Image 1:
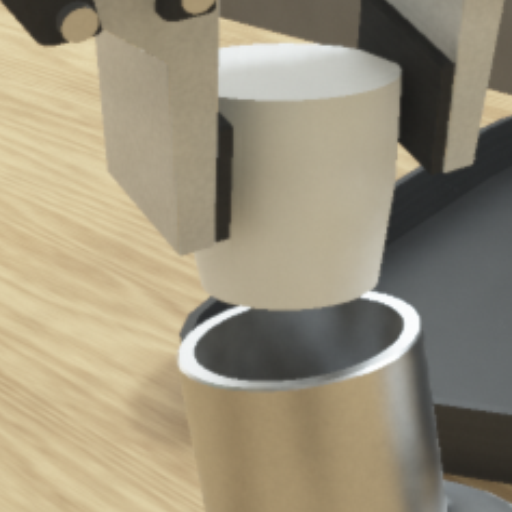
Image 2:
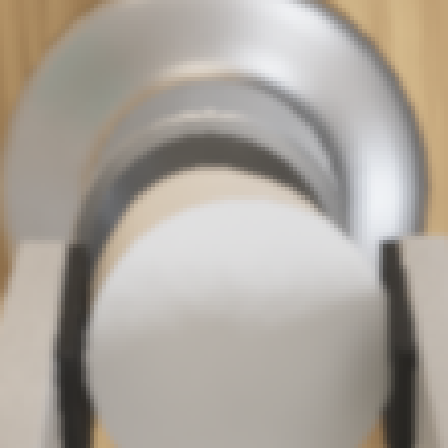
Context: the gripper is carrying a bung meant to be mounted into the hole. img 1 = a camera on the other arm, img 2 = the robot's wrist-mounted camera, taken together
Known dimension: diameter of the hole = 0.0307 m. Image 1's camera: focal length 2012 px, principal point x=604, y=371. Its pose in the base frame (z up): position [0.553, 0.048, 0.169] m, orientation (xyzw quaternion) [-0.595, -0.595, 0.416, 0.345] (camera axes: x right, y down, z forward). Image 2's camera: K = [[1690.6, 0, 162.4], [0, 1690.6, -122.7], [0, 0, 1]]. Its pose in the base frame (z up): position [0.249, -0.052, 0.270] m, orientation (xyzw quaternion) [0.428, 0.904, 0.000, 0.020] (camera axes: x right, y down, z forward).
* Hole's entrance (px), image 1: x=299, y=336
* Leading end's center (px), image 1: x=290, y=279
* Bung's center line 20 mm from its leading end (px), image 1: x=285, y=144
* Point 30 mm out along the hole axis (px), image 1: x=267, y=138
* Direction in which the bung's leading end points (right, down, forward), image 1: [-0.03, 0.93, 0.38]
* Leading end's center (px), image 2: x=210, y=270
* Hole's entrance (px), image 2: x=210, y=253
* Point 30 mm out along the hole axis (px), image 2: x=208, y=319
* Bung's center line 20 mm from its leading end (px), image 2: x=229, y=321
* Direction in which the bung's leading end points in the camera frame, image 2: [-0.08, -0.05, 1.00]
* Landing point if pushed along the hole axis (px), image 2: x=210, y=252
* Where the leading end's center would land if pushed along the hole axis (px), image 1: x=299, y=336

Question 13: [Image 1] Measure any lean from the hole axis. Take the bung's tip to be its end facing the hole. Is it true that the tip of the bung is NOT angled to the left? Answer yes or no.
no

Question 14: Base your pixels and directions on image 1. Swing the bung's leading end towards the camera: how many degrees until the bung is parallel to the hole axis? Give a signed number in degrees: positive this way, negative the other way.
-1.0
